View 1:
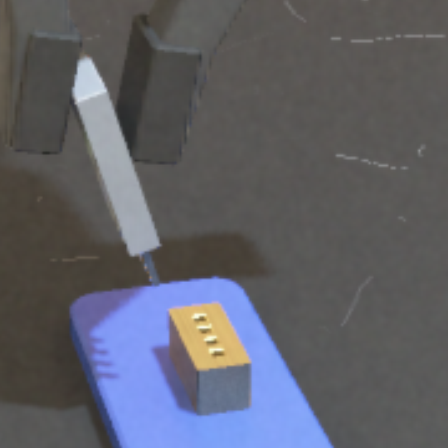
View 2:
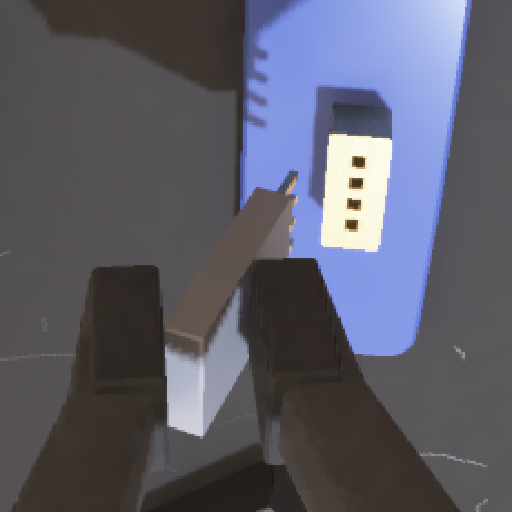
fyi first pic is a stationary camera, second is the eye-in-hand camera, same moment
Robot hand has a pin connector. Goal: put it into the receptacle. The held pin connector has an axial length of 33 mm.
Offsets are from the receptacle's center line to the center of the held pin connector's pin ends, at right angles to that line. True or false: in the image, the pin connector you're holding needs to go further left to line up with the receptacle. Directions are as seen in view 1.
False
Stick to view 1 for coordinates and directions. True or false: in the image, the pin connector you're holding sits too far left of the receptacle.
True
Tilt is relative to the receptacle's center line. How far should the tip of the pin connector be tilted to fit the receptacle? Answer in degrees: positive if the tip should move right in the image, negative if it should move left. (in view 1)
-16°
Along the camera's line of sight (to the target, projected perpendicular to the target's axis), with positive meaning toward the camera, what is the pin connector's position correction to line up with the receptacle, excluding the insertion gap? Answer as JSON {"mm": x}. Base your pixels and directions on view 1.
{"mm": 2.4}
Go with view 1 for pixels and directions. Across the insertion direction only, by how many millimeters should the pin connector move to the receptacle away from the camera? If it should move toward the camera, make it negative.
-2.4 mm
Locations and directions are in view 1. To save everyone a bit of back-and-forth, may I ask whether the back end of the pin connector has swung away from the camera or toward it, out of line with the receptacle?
Toward
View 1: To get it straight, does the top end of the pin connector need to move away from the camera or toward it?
Away
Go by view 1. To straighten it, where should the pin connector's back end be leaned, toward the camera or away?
It should be leaned away from the camera.
